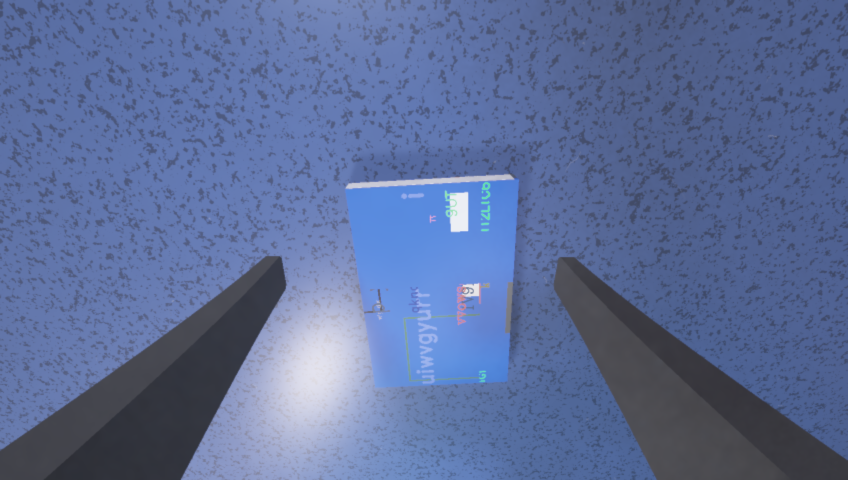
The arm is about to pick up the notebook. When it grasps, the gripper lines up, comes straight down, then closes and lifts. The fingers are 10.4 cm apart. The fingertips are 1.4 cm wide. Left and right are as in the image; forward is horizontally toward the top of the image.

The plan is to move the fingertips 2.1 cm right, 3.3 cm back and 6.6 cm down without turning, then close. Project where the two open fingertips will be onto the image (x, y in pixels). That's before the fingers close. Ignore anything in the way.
(369, 264) and (544, 265)

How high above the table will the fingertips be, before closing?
0.5 cm

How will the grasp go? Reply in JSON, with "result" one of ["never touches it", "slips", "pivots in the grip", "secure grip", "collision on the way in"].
{"result": "collision on the way in"}

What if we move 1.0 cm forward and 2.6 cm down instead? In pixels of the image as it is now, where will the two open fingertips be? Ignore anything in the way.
(301, 221) and (538, 222)

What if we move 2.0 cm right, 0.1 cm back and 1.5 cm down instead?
(344, 255) and (588, 256)

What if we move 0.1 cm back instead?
(284, 272) and (555, 273)

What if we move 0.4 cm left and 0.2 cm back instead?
(275, 275) and (545, 275)

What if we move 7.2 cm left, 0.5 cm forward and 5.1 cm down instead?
(175, 212) and (380, 213)

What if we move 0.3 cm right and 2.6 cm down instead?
(312, 242) and (542, 243)

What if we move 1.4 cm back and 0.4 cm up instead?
(286, 309) and (553, 309)
